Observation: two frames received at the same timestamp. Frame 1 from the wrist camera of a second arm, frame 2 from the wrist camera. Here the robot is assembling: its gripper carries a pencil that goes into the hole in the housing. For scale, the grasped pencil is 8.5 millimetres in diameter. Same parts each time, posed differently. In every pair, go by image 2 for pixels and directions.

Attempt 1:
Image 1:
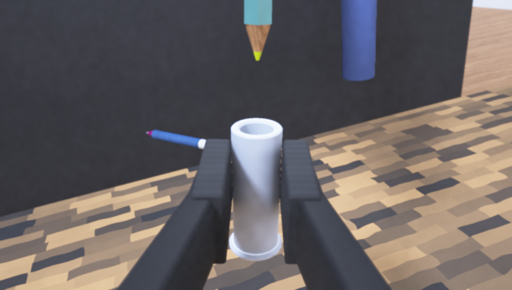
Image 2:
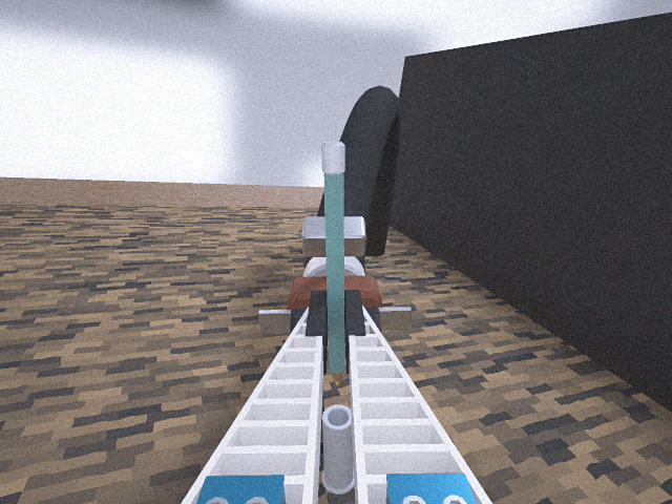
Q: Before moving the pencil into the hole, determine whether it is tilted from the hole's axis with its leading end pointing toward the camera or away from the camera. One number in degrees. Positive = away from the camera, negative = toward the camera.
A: 0
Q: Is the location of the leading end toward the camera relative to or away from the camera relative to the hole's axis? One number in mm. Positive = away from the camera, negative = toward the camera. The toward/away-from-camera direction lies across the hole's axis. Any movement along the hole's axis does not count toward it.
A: -0.6
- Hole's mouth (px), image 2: [337, 416]

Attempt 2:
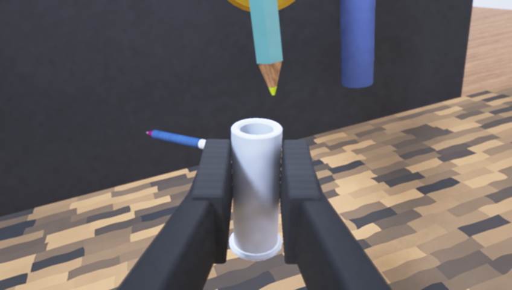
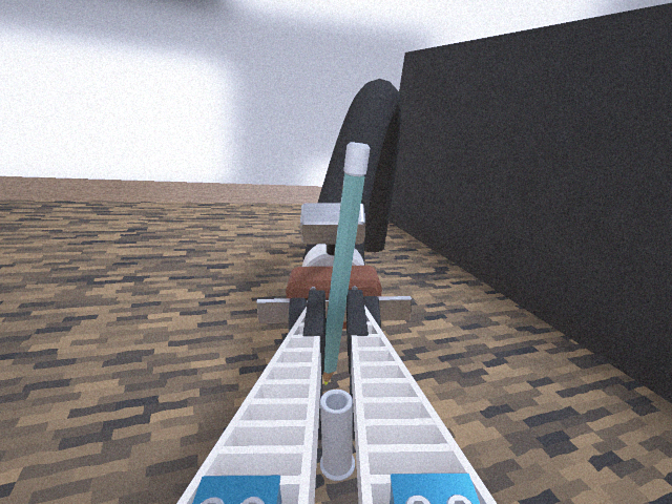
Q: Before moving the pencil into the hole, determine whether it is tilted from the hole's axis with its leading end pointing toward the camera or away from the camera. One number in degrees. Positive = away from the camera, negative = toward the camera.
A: 1
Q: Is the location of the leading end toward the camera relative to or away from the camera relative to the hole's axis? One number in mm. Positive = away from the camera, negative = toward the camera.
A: -0.1
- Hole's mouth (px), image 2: [336, 400]

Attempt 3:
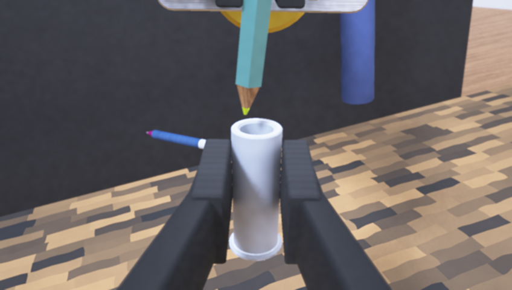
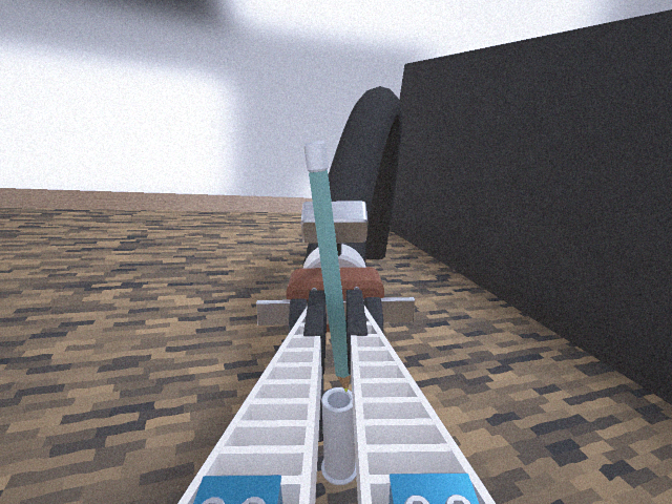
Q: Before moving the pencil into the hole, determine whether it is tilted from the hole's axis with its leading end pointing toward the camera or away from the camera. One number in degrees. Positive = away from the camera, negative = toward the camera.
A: -5
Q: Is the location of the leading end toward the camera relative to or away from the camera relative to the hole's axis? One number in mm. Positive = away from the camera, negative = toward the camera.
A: -0.1
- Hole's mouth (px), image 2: [338, 398]

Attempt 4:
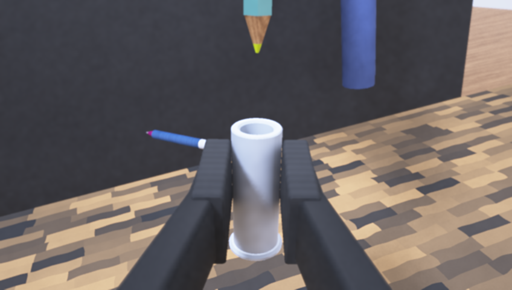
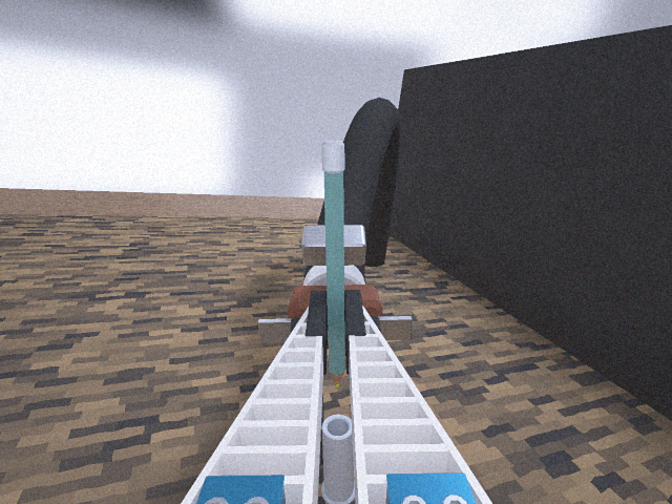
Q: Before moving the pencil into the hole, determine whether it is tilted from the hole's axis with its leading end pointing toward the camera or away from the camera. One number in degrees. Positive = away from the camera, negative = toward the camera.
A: 0
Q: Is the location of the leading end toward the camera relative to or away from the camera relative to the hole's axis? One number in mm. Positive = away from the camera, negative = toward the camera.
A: 1.0
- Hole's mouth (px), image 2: [337, 426]

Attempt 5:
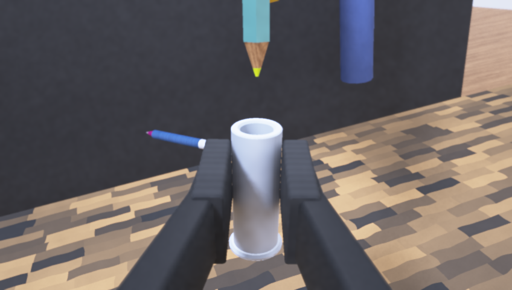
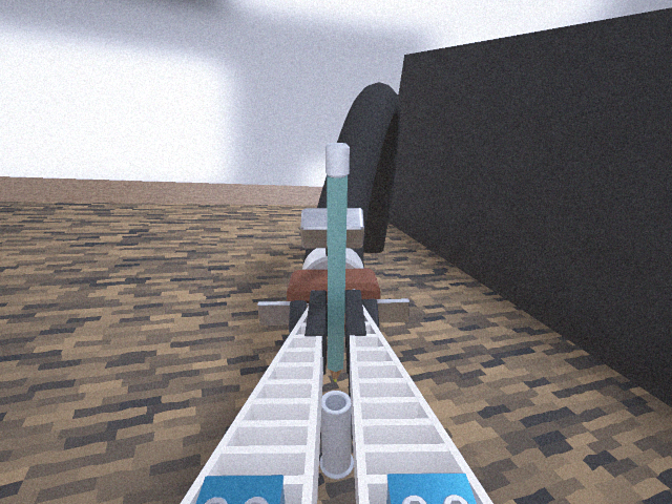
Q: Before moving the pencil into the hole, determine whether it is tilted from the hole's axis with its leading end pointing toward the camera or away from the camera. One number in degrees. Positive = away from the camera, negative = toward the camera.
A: 3
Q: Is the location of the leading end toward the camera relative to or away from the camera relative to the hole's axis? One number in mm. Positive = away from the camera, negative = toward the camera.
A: -2.8
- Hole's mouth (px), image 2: [335, 401]

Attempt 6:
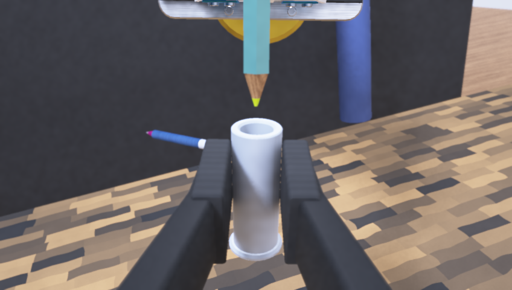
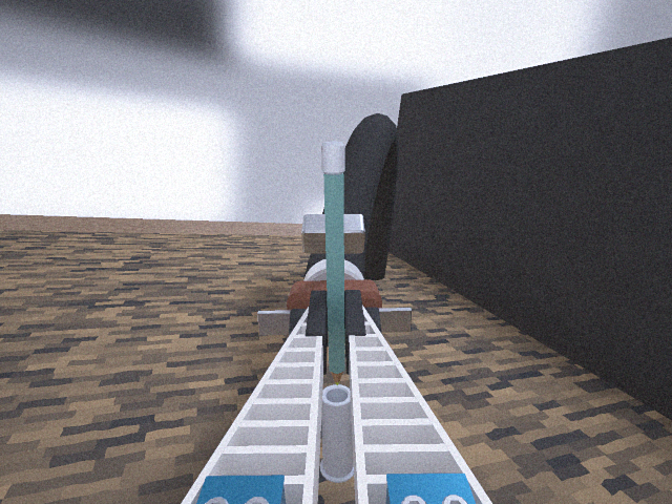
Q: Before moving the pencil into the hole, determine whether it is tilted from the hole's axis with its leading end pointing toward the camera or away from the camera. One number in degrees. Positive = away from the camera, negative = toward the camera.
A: 6
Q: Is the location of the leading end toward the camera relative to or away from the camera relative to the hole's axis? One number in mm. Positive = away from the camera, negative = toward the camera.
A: -1.5
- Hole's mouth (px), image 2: [336, 394]
